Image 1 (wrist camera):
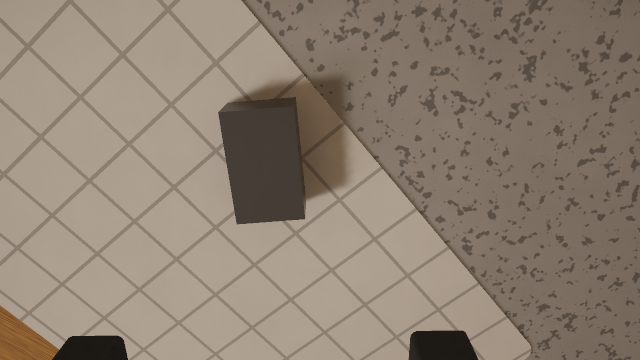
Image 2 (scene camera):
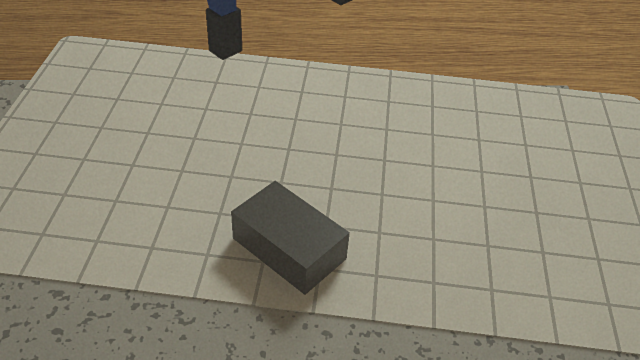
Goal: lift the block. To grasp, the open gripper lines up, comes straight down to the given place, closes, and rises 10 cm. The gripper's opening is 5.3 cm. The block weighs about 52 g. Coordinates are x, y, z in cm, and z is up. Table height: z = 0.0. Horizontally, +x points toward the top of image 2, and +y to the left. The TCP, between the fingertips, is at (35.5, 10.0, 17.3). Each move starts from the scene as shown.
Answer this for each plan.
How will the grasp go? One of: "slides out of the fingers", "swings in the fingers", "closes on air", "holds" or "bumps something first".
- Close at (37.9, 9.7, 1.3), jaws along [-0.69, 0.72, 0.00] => holds
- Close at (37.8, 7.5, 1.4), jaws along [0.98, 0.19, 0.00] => slides out of the fingers
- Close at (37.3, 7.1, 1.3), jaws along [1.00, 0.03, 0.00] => slides out of the fingers
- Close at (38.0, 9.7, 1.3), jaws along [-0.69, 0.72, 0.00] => holds
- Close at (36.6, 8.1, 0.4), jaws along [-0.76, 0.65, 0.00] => holds
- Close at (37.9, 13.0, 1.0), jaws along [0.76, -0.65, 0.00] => bumps something first
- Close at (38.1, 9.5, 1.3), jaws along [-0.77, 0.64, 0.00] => holds
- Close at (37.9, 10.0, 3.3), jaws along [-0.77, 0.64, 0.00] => closes on air
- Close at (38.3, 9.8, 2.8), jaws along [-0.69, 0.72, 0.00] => closes on air
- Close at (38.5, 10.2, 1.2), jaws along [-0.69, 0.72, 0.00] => holds
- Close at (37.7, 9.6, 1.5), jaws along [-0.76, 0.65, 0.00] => holds
